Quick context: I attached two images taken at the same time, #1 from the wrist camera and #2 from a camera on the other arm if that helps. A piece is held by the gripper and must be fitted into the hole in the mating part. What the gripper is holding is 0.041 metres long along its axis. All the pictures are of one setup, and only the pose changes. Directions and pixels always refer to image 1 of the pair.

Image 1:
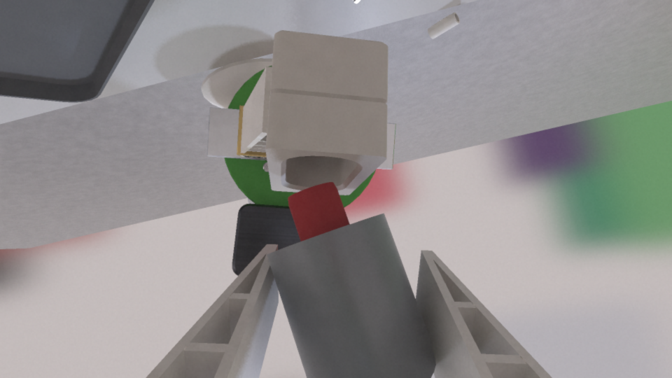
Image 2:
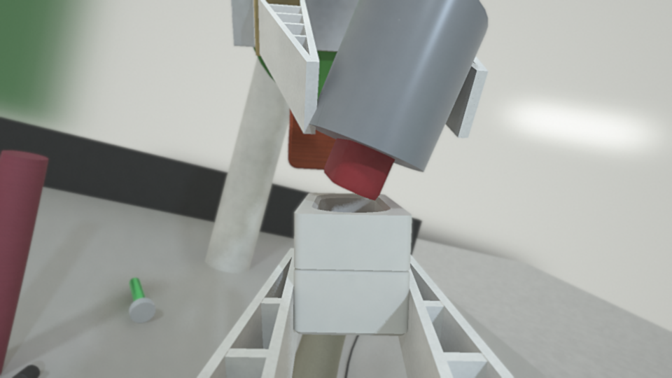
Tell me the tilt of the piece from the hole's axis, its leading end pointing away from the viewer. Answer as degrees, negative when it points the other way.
-3
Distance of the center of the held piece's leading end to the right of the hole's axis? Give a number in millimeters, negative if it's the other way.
-0.9
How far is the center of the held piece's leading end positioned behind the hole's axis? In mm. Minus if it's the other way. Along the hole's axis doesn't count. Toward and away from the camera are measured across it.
1.1
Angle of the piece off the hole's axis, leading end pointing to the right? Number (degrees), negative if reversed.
-22
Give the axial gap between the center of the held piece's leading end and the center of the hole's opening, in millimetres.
4.2 mm

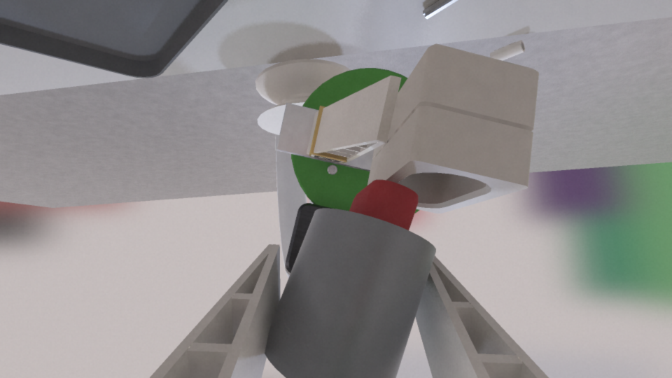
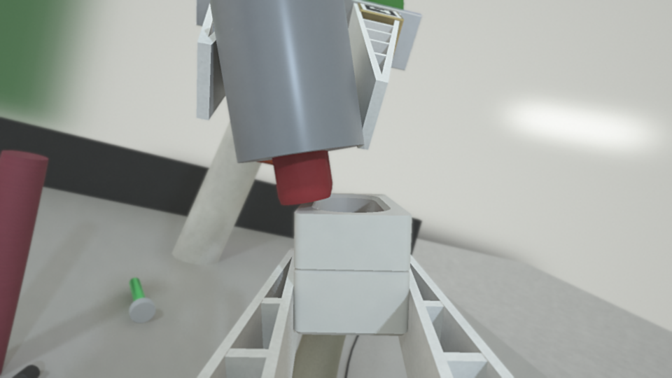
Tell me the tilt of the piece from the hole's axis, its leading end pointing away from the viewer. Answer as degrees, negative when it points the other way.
2
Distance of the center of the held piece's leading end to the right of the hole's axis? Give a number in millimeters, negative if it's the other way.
-10.4
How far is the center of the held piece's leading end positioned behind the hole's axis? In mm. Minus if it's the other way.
2.1
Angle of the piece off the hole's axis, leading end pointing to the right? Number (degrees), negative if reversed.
9
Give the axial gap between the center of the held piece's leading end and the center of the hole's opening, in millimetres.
1.9 mm

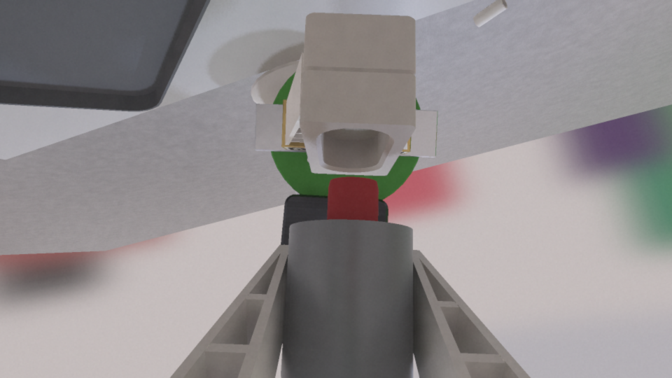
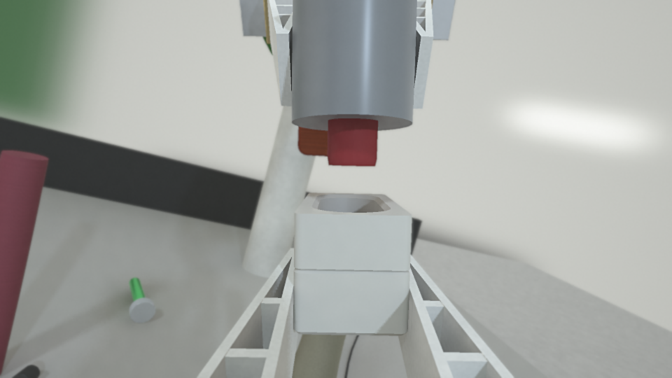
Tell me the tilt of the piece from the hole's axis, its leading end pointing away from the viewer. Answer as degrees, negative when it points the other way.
0
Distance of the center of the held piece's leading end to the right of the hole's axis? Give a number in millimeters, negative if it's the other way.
0.0
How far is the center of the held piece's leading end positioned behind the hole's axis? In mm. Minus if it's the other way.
0.0
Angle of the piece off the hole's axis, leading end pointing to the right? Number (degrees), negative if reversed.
0
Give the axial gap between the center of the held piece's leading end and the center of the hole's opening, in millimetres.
9.0 mm

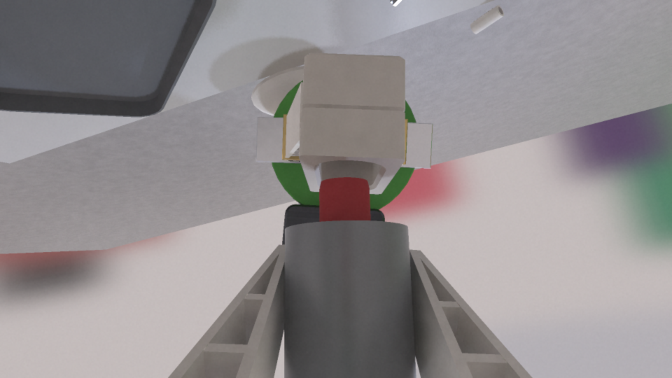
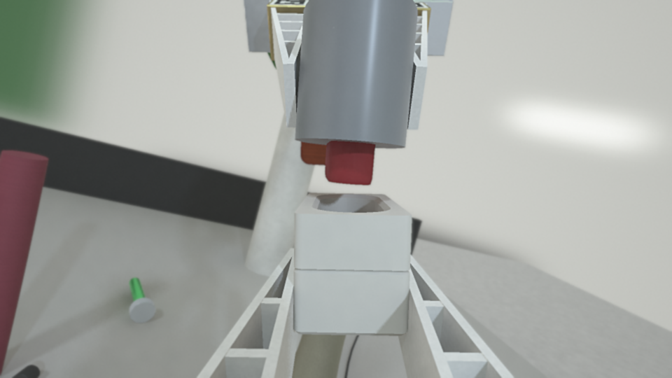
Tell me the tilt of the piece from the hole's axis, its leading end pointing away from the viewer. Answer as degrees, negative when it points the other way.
0
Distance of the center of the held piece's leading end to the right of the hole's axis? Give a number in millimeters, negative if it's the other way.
-0.6
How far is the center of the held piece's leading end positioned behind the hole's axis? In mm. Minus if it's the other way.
-8.1
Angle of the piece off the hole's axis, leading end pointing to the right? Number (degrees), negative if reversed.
-3
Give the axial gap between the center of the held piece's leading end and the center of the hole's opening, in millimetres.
4.7 mm

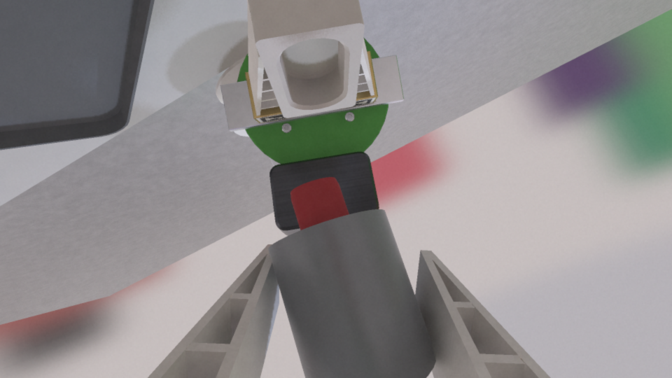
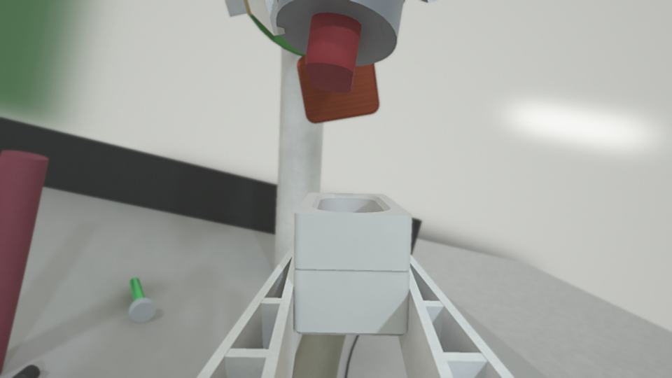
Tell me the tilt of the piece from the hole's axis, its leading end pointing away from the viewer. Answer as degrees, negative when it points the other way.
1
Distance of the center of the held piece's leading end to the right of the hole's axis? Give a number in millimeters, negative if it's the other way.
-5.2
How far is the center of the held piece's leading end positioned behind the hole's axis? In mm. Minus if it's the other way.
-0.4
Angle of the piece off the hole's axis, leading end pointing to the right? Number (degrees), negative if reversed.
-8
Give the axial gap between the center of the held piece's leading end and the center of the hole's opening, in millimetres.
29.3 mm

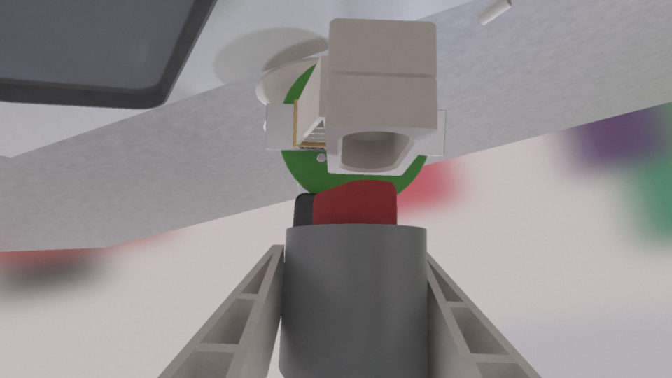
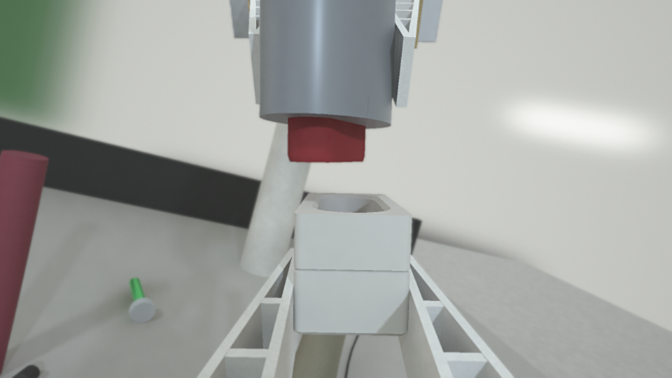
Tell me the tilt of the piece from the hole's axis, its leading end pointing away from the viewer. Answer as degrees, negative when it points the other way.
-1
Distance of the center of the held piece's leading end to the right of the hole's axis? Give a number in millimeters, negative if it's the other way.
-4.8
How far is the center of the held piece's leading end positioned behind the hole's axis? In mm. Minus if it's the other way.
-3.1
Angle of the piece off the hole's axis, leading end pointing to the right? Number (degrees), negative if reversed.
0
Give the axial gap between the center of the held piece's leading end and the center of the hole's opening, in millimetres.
9.6 mm
